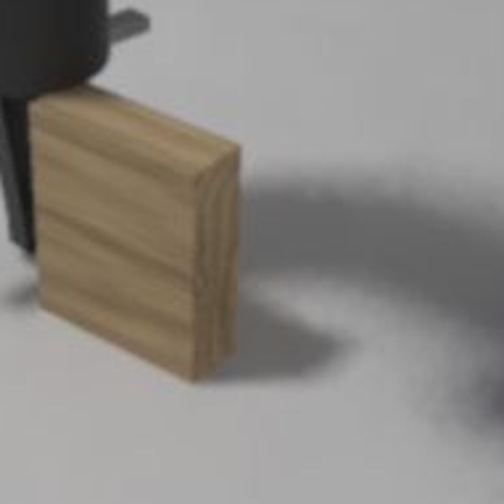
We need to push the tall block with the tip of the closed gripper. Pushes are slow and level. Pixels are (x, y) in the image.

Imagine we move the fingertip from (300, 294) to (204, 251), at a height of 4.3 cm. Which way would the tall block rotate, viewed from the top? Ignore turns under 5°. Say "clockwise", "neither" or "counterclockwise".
neither
